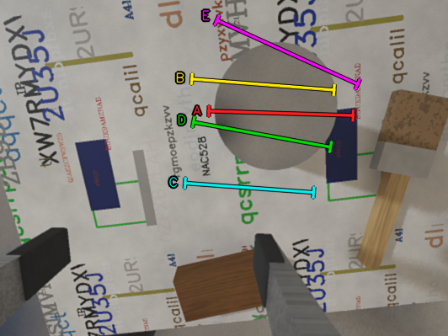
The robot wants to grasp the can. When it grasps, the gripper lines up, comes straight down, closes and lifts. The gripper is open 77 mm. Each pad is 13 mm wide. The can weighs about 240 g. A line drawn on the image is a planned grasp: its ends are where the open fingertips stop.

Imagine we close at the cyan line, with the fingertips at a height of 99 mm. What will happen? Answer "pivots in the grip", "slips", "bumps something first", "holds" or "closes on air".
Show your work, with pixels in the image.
Open fingertips: [185, 183] and [313, 192]
Way in: clear.
Between the pads: nothing. They close 10 mm to the side of it.
Answer: closes on air
